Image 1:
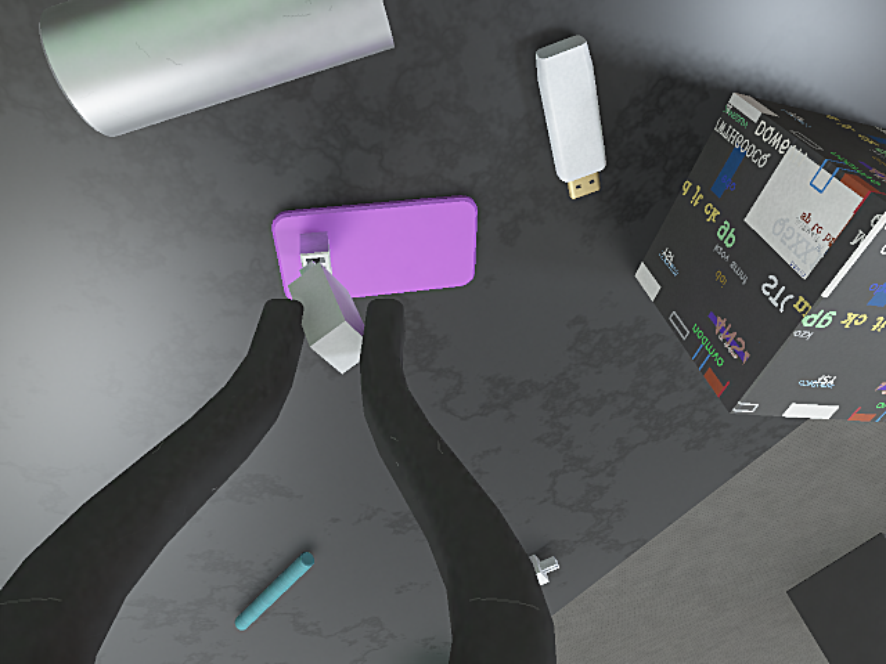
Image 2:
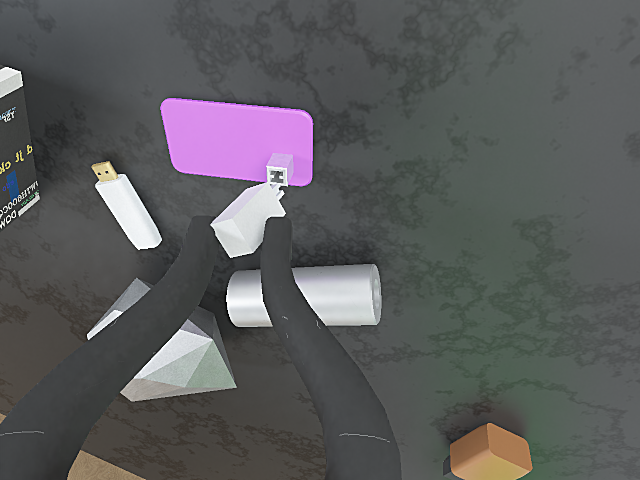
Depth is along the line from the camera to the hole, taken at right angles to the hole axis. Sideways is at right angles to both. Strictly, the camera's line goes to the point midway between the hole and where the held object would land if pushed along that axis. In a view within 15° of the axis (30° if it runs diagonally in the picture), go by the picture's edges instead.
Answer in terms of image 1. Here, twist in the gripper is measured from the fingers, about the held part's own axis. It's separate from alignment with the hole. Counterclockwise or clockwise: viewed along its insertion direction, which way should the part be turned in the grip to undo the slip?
It should be turned clockwise in the grip.

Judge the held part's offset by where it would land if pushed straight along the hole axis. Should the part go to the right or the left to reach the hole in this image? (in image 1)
The right

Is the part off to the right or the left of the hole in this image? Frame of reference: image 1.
The left

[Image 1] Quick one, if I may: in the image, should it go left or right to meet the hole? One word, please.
right

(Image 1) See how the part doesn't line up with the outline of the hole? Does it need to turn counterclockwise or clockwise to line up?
clockwise

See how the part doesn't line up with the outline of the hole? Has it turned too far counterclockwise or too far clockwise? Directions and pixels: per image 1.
counterclockwise

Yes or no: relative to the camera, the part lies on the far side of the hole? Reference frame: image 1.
No

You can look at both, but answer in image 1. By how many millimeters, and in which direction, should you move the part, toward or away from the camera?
2 mm away from the camera

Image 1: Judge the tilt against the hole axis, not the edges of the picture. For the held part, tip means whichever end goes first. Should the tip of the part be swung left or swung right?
It should be swung right.

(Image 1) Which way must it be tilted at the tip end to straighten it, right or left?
right
